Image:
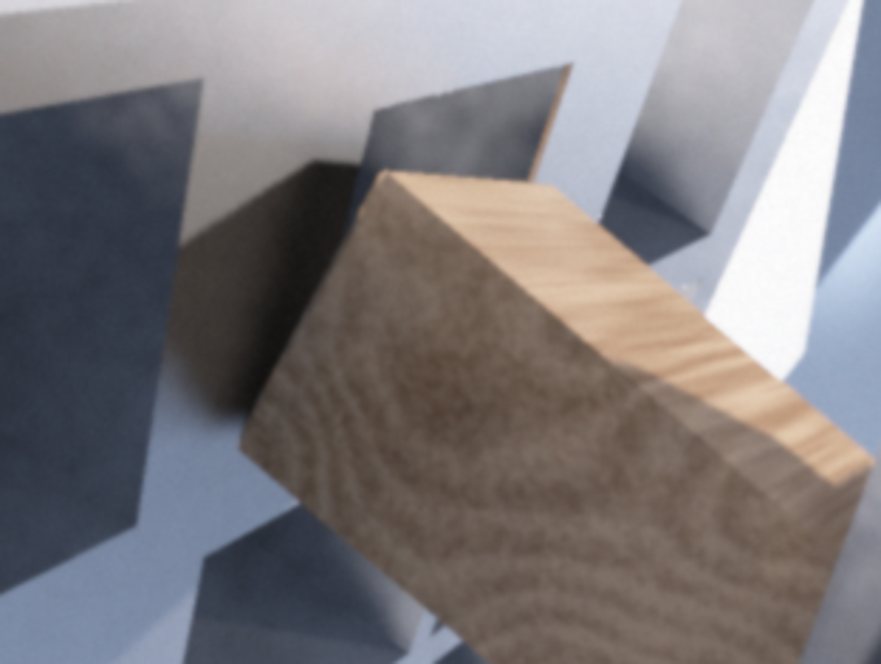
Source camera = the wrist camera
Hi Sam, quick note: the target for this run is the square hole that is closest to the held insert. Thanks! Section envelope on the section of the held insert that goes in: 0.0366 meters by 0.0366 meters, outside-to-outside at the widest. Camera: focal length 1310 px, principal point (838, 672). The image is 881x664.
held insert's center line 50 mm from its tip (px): (716, 574)
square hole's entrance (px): (441, 228)
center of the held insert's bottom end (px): (396, 302)
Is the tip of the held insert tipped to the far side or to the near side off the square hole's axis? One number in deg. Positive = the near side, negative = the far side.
1
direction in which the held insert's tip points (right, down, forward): [-0.76, -0.65, 0.00]
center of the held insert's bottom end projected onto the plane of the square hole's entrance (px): (379, 290)
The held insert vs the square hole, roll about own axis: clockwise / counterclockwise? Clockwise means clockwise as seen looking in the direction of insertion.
clockwise
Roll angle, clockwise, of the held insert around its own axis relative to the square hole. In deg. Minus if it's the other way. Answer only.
15
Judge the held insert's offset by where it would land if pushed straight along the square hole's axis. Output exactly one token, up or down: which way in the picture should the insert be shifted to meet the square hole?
up
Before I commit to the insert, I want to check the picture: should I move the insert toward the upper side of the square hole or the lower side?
Move it toward the upper side in the picture.
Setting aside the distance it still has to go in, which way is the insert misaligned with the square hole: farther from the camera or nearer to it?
Nearer
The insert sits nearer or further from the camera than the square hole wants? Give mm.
Nearer, 5 mm.
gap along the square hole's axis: 2 mm
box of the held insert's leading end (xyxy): [240, 174, 535, 432]
